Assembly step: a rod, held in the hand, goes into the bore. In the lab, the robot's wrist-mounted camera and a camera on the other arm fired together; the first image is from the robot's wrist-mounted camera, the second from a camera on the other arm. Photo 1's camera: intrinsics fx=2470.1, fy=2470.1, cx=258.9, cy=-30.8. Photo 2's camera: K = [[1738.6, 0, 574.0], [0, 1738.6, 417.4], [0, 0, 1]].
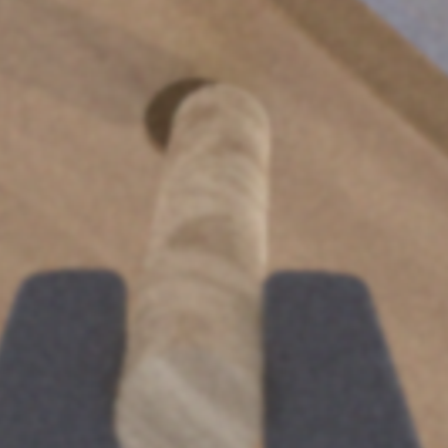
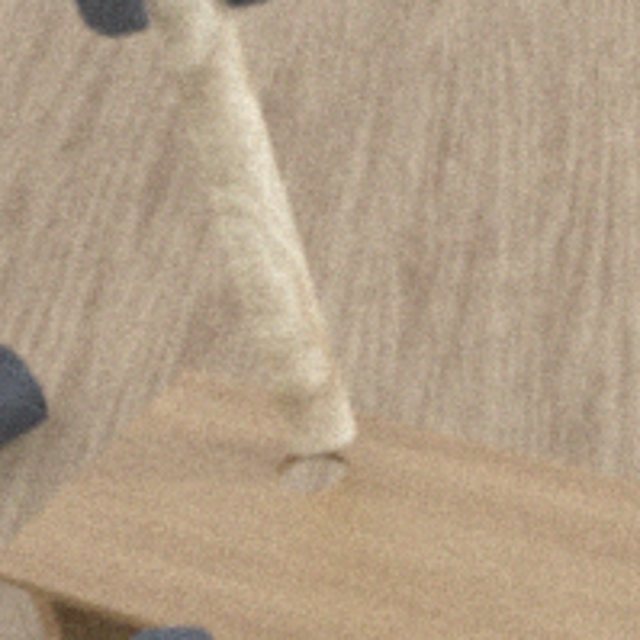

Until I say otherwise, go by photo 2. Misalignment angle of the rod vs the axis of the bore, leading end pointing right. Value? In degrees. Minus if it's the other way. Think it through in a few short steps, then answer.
Leading end at (323, 439)
50 mm back along its center line: (204, 58)
If it were straight, that would be at (255, 86)
The difference has a component of 45.2 px left
At about 9.0 px/mm, that's 45.2 / 9.0 = 5.0 mm
Its rear end leans asin(5.0 / 50) = 6° that way, so its leading end points right
Final answer: 6

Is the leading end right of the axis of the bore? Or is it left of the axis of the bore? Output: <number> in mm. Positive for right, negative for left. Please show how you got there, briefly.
Leading end at (323, 439), bore at (311, 470)
Gap along the axis ≈ 3.7 mm
Pushed straight in, it lands at (327, 461)
Its miss has a component of 17.2 px right
Scale that way ≈ 7.87 px/mm
Offset = 17.2 / 7.87 = 2.2 mm
Final answer: 2.2

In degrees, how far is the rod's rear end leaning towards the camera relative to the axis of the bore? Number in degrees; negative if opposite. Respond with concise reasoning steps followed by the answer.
If it were straight, the rod would be seen about 52° from end-on
It's seen about 67° from end-on
Its rear end leans 67 - 52 = 15° away from the camera, so its leading end points towards the camera
Final answer: -15

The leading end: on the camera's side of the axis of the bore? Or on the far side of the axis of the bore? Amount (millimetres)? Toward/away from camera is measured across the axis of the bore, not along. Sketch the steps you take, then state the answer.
Photo 2: leading end at (323, 439), bore at (311, 470)
Photo 1: leading end at (221, 132), bore at (193, 121)
Let g be the gap along the axis, d the offset away from photo 2's camera, and s the offset to the right in photo 2
s ≈ 2.2 mm
In photo 2 it looks 3.6 mm out along the axis: 0.78 g + 0.63 d = 3.6
In photo 1 it looks 1.1 mm out along the axis: 0.48 g - 0.87 d + 0.15 s = 1.1
Solving: g = 3.7 mm, d = 1.1 mm
Final answer: 1.1 mm to the far side
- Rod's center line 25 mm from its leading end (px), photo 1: (212, 205)
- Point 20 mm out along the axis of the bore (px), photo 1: (202, 238)
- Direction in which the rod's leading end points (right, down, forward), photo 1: [0.01, -0.16, 0.99]
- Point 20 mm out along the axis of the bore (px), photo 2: (286, 344)
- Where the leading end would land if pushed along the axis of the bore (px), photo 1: (218, 112)

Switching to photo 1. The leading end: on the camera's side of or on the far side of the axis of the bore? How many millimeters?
0.7 mm to the camera's side
